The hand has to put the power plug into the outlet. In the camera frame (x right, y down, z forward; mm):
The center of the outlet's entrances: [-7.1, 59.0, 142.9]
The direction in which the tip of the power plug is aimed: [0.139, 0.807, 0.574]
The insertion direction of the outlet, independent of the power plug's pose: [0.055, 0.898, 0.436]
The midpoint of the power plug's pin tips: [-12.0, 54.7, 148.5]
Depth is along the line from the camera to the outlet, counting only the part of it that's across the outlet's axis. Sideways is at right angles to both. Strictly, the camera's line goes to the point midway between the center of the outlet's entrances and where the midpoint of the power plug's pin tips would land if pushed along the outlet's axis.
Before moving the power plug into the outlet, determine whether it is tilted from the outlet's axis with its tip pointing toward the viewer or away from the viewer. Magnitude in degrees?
away, 9°

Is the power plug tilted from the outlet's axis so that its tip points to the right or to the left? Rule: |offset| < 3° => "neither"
right

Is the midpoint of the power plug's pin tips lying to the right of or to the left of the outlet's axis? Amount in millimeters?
left, 4 mm

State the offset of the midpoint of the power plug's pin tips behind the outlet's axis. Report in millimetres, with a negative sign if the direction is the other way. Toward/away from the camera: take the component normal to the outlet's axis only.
8
